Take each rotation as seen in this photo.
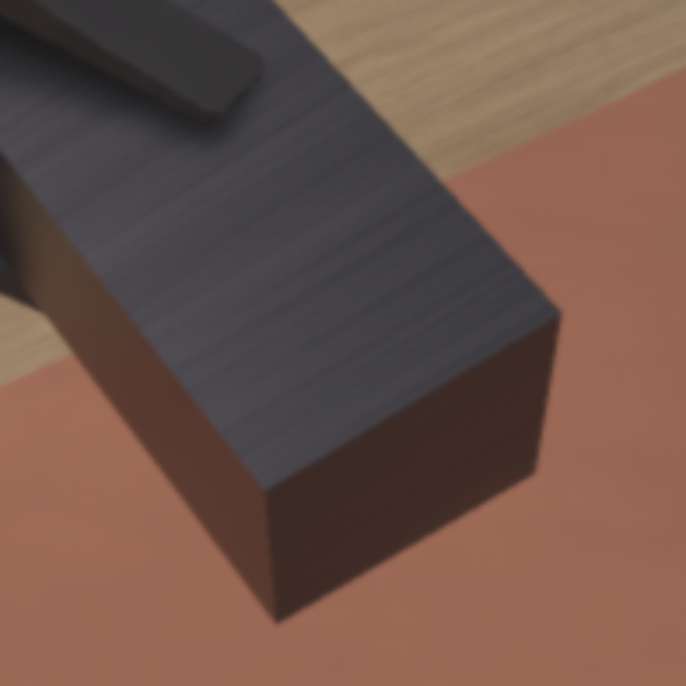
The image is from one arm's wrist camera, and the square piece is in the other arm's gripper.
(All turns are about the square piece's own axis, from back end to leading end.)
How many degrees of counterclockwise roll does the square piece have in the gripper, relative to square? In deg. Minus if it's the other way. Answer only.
16
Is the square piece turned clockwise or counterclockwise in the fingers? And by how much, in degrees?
16 degrees counterclockwise
